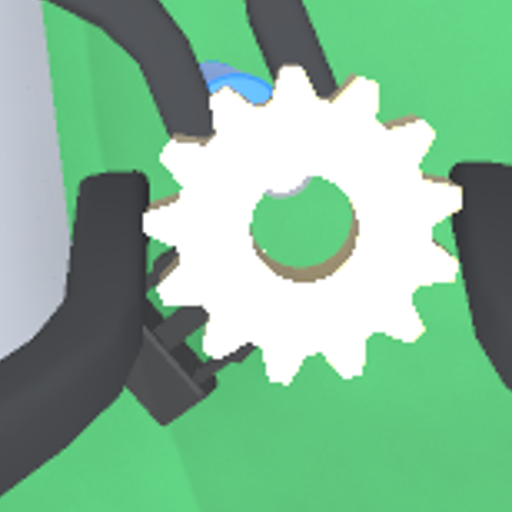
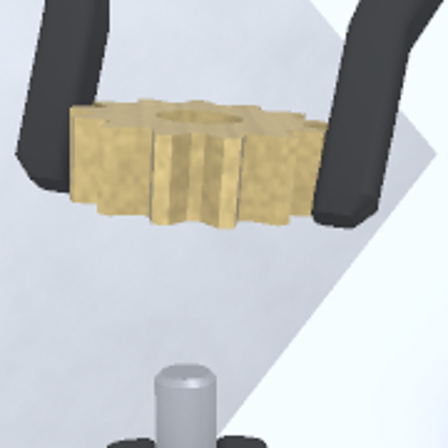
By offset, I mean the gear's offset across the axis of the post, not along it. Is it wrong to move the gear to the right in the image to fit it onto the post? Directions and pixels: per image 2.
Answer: Yes
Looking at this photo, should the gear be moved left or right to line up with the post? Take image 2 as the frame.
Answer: It should be moved left.
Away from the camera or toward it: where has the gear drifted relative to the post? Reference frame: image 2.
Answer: Away from it
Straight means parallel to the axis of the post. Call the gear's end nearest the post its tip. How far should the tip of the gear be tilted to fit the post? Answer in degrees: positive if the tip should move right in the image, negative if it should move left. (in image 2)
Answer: +4°
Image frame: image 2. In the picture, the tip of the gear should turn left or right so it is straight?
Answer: right
